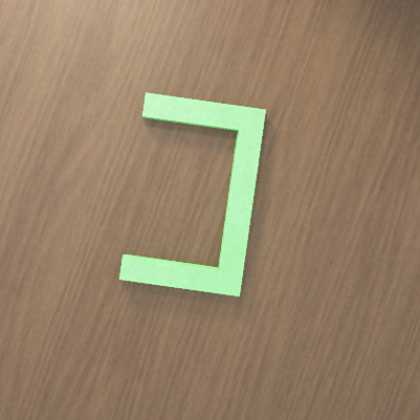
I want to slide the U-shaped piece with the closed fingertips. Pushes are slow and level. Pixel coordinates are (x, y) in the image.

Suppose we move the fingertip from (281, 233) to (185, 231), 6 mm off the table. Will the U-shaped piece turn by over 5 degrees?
Yes.
